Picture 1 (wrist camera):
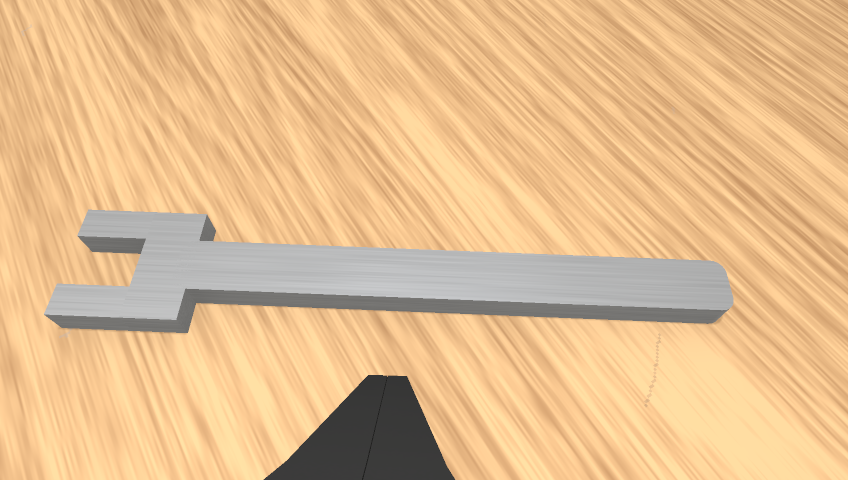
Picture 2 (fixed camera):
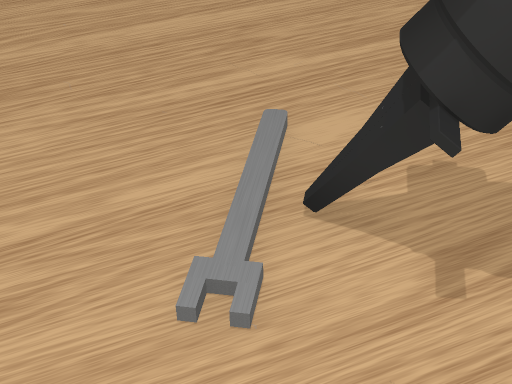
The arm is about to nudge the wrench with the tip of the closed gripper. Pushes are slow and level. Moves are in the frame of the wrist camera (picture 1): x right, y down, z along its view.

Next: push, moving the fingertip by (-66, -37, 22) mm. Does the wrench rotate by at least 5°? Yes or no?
Yes

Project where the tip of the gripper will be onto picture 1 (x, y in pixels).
(176, 249)

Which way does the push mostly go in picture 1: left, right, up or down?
left

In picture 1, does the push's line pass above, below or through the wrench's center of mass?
Below it

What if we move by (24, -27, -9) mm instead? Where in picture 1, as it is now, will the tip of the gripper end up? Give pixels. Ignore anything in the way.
(480, 291)
